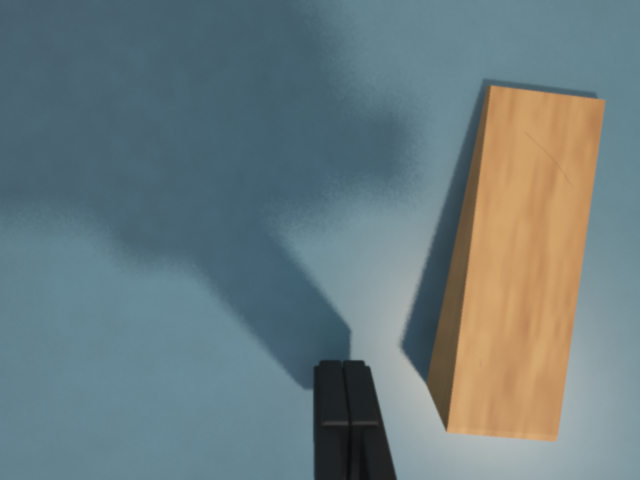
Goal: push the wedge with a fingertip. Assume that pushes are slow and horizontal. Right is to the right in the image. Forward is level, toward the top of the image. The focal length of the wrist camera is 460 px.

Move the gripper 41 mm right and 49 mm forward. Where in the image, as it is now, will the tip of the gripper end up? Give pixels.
(494, 234)

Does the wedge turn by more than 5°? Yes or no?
Yes

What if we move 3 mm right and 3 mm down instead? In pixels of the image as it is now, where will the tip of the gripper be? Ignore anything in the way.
(350, 386)

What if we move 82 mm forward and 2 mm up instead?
(345, 106)
